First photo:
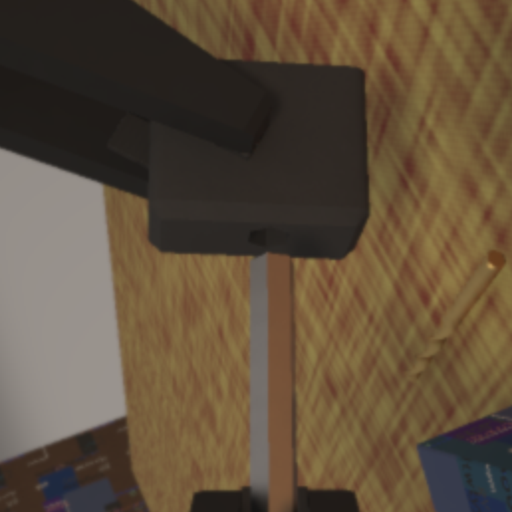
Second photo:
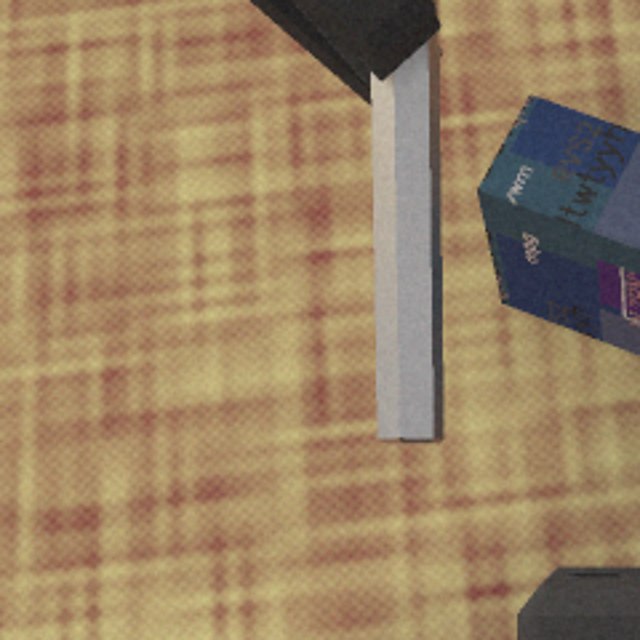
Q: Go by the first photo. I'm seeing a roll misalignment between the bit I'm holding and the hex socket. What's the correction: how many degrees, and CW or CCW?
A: 19° CW

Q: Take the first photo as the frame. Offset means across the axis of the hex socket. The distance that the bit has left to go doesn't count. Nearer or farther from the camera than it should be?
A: nearer

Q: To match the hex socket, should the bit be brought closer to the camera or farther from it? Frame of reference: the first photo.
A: Farther

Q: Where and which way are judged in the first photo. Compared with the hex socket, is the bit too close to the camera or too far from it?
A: Too close
